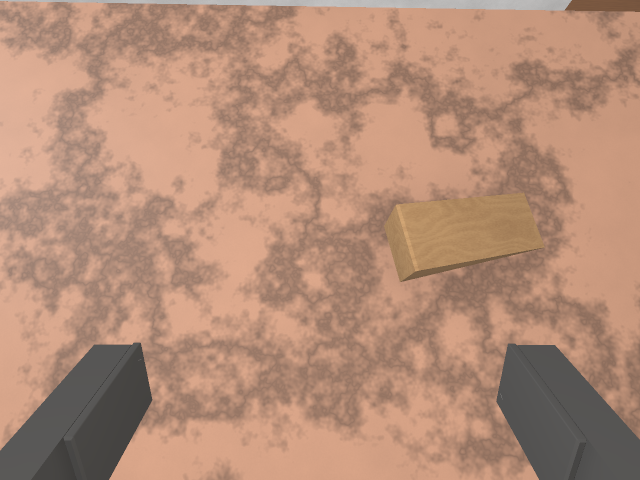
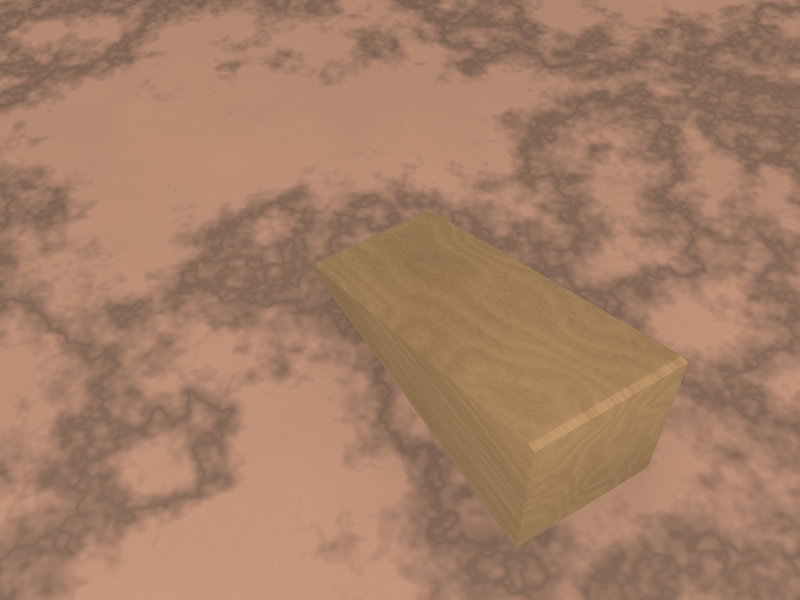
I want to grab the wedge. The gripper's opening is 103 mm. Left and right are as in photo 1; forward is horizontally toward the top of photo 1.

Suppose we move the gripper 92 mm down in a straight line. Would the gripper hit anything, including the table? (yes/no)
no
